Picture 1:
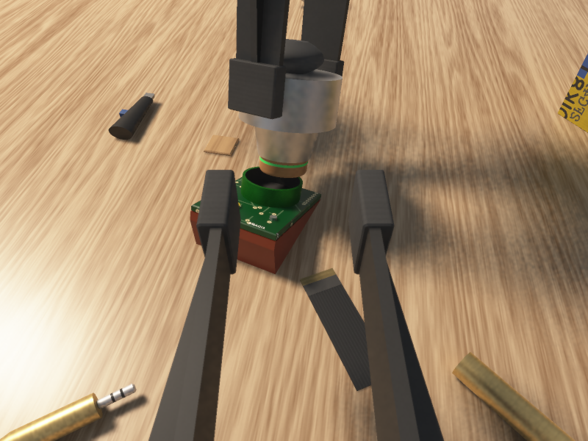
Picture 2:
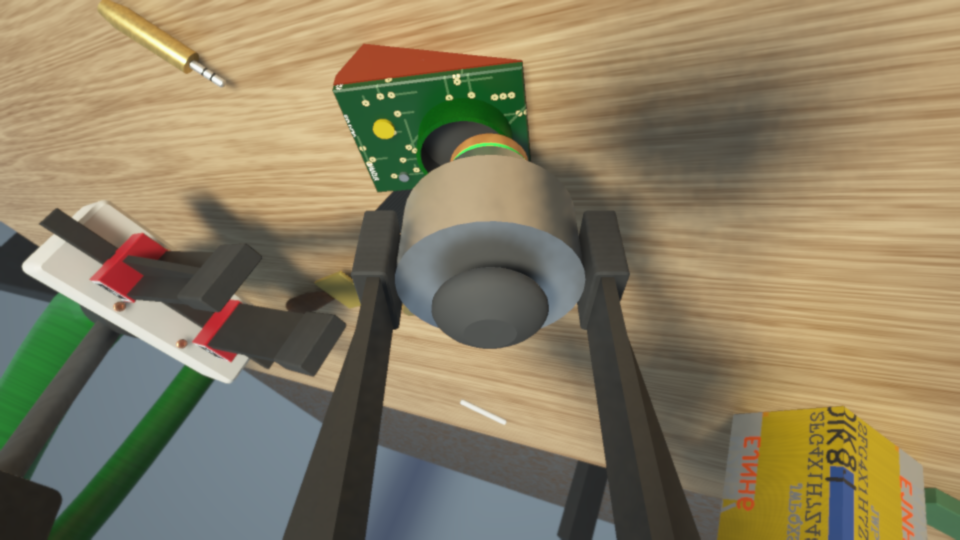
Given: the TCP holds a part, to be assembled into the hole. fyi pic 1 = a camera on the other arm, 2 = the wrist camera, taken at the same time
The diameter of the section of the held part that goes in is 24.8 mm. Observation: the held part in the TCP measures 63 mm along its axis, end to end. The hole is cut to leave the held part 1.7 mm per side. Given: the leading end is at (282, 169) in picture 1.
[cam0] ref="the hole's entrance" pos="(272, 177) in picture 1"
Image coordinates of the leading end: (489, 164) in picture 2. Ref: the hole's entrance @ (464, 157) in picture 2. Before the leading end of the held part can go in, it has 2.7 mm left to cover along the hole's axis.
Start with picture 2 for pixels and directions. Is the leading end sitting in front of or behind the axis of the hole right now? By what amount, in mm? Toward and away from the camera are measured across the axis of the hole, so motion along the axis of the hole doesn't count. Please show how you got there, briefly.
Picture 2: leading end at (489, 164), hole at (464, 157)
Picture 1: leading end at (282, 169), hole at (272, 177)
Let g be the gap along the axis, d the offset away from picture 2's camera, and s the offset to the right in picture 2
s ≈ 7.7 mm
In picture 2 it looks 2.0 mm out along the axis: 0.67 g + 0.74 d - 0.03 s = 2.0
In picture 1 it looks 4.8 mm out along the axis: 0.93 g - 0.2 d + 0.31 s = 4.8
Solving: g = 2.7 mm, d = 0.6 mm
Answer: 0.6 mm behind

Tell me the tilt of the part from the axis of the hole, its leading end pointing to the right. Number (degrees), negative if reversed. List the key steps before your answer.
Leading end at (489, 164)
50 mm back along its center line: (489, 291)
If it were straight, that would be at (491, 298)
The difference has a component of 1.4 px to the left
At about 3.9 px/mm, that's 1.4 / 3.9 = 0.4 mm
Its back end leans asin(0.4 / 50) = 0° that way
Answer: 0

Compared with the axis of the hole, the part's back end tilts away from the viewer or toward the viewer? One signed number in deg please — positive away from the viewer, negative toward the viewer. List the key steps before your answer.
If it were straight, the part would be seen about 43° from end-on
It's seen about 39° from end-on
Its back end leans 43 - 39 = 4° toward the viewer, so its leading end points away from the viewer
Answer: -4
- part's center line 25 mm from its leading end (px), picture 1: (287, 122)
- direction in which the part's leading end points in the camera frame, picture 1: [-0.10, 0.90, 0.43]
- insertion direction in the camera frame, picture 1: [-0.15, 0.88, 0.45]
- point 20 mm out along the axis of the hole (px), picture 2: (463, 203)
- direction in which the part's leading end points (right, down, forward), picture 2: [0.00, -0.77, 0.64]
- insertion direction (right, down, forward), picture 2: [-0.01, -0.81, 0.59]
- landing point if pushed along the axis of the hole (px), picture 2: (489, 158)
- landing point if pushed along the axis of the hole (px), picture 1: (282, 174)
